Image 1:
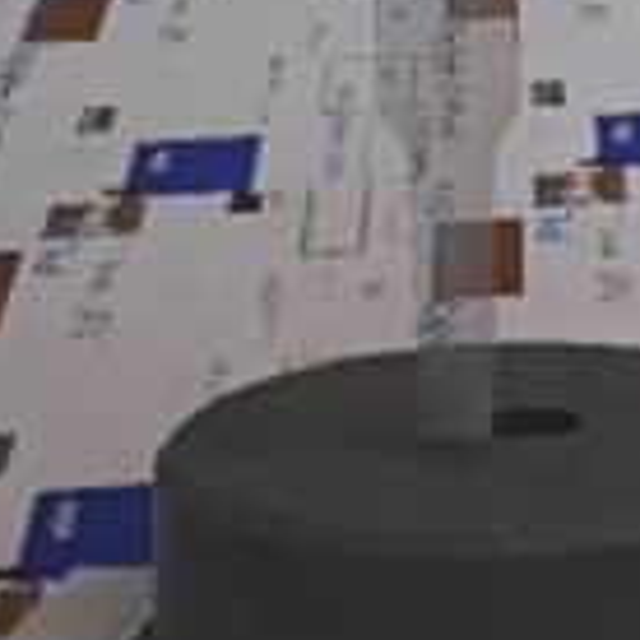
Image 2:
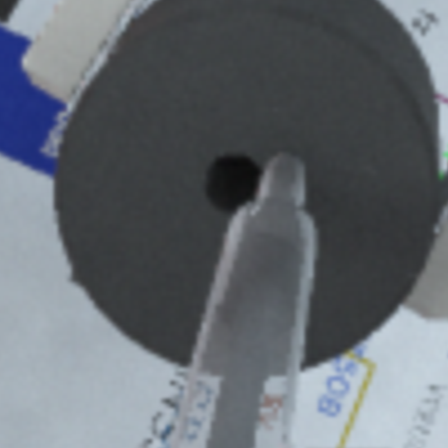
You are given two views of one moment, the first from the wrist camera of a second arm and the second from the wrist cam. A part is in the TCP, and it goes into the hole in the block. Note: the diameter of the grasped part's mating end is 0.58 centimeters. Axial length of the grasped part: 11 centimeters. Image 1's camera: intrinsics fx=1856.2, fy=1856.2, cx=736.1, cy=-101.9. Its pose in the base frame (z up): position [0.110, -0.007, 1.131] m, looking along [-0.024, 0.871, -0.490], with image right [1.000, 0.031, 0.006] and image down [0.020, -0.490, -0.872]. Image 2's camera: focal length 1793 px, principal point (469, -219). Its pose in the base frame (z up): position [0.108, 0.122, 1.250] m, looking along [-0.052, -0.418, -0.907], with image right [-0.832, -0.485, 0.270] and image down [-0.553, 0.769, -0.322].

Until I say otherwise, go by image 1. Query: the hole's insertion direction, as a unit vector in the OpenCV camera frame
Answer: [0.00, 1.00, 0.01]

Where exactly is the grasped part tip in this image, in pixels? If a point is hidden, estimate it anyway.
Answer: (456, 430)

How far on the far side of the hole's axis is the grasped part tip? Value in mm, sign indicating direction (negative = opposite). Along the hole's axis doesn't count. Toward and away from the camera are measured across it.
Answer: -4

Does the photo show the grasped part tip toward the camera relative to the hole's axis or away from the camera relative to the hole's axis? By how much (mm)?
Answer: Toward, 4 mm

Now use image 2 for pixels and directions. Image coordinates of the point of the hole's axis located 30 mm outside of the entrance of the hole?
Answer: (201, 280)

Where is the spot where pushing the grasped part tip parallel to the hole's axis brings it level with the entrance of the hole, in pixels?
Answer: (285, 171)

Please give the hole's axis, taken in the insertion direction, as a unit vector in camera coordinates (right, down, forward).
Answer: [-0.02, -0.10, 1.00]

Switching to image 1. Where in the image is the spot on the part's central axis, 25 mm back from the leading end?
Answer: (448, 48)

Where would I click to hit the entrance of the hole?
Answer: (529, 422)

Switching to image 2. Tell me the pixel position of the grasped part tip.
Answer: (285, 173)

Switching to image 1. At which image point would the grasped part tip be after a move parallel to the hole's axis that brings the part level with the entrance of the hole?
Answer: (456, 442)

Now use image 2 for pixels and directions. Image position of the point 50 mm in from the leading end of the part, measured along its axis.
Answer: (247, 359)

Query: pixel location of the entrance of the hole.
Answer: (234, 183)

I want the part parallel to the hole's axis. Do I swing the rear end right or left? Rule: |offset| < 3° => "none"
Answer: none

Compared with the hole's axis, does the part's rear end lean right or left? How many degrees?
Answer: Right, 1.0°

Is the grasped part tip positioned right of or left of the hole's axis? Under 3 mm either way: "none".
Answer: Right
